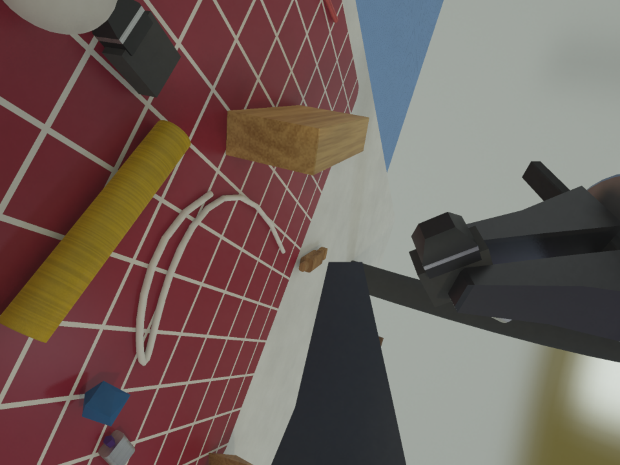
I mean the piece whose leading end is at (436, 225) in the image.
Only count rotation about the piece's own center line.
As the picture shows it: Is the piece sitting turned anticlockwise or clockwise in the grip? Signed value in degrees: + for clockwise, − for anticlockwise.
3

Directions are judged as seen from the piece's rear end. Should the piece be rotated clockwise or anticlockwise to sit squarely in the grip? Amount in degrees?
3° clockwise

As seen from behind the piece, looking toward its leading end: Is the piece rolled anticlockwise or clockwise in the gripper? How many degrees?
3° anticlockwise
